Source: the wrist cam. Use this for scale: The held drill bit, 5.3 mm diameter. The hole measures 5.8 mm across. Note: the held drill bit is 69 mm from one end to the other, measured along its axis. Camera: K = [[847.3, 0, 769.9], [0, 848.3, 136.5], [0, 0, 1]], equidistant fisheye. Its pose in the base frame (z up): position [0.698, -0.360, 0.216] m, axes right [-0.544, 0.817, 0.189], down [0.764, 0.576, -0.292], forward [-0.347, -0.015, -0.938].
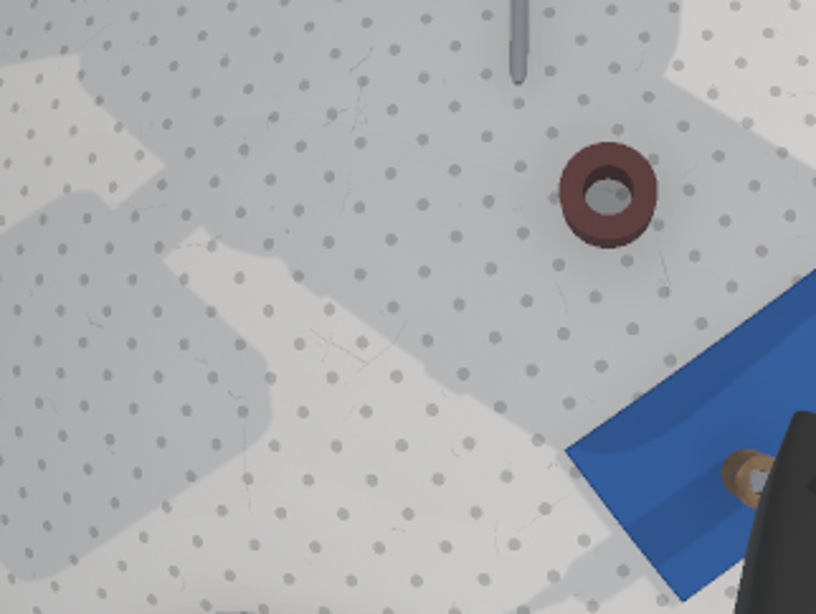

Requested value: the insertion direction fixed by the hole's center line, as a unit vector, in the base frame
[0.00, 0.00, -1.00]
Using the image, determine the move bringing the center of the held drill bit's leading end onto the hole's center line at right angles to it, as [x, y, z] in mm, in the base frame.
[-0.7, 2.3, 0.0]
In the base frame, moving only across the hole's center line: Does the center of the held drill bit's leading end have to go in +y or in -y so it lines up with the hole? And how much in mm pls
+y, 2.3 mm
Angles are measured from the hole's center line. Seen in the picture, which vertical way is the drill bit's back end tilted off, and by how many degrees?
Up, 13.3°
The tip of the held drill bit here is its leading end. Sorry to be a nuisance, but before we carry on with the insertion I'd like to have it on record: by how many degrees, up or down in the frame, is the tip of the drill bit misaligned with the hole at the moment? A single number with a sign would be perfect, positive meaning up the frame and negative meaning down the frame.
-13.3°
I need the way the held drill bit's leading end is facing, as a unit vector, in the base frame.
[0.34, -0.10, -0.93]
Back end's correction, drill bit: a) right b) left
b
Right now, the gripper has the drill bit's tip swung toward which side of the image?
Left
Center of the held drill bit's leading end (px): (754, 480)
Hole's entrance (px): (763, 482)
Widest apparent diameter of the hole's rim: 26 px
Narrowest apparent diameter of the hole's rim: 25 px
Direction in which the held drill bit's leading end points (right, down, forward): [-0.45, 0.48, 0.76]
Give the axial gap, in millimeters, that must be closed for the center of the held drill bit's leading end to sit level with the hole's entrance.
Can't tell exactly from nearly end-on: roughly 0 to 5 mm. A look from the side would settle it.
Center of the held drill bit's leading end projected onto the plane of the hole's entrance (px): (753, 479)
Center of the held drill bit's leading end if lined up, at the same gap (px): (764, 483)
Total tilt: 21.1°
